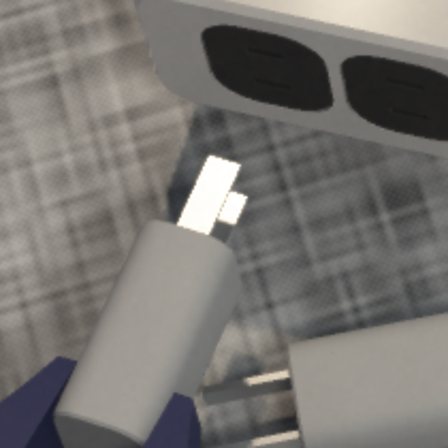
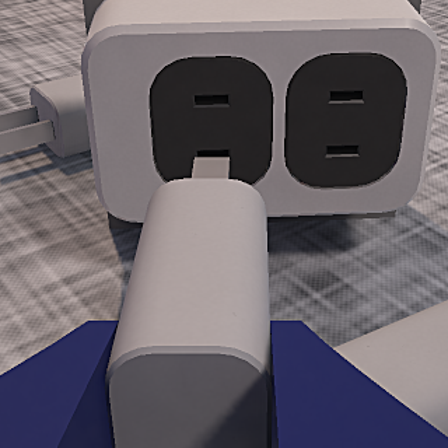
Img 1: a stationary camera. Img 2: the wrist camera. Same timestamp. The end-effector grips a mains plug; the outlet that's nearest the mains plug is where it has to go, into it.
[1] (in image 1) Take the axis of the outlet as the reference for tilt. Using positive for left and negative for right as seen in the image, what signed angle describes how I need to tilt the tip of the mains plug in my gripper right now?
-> 5°
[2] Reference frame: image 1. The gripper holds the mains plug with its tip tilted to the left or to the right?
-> The tip is tilted to the right.
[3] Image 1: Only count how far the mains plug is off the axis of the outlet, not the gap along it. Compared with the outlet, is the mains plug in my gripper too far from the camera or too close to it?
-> It's too far from the camera.
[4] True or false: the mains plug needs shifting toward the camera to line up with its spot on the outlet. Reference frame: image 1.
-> True
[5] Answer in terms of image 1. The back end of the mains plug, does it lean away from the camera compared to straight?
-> No
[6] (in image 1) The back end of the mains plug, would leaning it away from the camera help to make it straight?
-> Yes
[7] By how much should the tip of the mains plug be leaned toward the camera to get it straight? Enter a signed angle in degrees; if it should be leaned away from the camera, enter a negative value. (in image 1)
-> 2°
